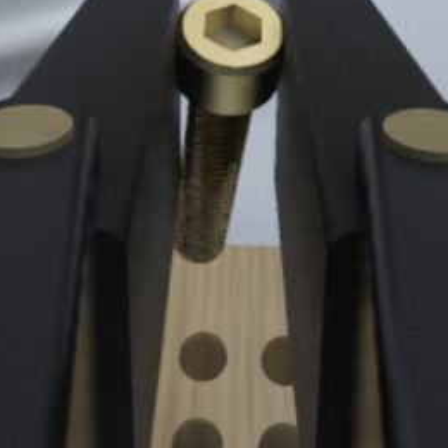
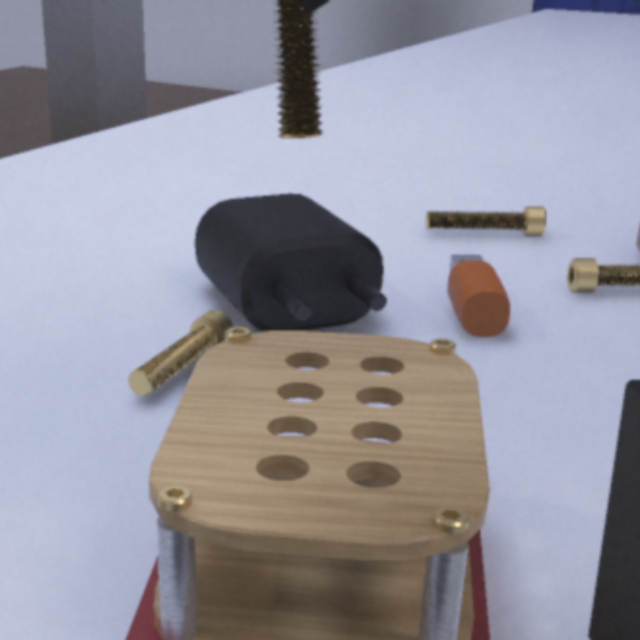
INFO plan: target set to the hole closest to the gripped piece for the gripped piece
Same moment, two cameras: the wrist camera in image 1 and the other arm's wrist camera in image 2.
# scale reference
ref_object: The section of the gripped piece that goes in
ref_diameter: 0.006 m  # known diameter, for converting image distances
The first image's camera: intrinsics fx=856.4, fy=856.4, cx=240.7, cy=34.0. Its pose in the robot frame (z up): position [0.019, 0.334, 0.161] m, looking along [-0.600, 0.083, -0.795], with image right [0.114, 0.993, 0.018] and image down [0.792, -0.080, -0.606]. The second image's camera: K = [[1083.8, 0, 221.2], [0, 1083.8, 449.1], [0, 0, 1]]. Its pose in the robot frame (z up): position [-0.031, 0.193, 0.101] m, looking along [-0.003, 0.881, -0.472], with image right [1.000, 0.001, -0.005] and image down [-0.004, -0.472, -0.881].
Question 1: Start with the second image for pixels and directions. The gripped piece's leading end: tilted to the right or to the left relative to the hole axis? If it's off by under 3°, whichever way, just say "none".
right
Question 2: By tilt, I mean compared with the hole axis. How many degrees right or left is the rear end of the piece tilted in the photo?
4° left.
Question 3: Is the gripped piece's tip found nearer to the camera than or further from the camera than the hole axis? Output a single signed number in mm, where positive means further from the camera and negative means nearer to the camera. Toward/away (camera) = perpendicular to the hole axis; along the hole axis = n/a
0.3
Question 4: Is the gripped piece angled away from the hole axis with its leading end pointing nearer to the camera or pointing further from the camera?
nearer
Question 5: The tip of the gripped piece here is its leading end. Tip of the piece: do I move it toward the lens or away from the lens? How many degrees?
Away from the lens, 6°
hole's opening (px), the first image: [203, 356]
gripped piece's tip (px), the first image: [199, 240]
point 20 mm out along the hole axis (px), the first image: [200, 309]
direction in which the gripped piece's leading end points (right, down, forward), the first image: [-0.11, 0.66, 0.74]
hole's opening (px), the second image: [292, 427]
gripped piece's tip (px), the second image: [300, 136]
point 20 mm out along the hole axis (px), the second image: [295, 298]
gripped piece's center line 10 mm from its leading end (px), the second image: [297, 54]
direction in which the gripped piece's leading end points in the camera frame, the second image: [0.07, 0.92, 0.38]
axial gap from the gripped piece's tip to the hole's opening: 42.0 mm
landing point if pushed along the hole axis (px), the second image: [292, 426]
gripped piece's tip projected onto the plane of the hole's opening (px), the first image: [205, 356]
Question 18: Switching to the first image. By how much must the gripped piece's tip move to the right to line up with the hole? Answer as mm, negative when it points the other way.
-0.3
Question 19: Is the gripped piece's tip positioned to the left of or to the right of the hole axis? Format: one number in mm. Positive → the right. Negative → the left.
0.3
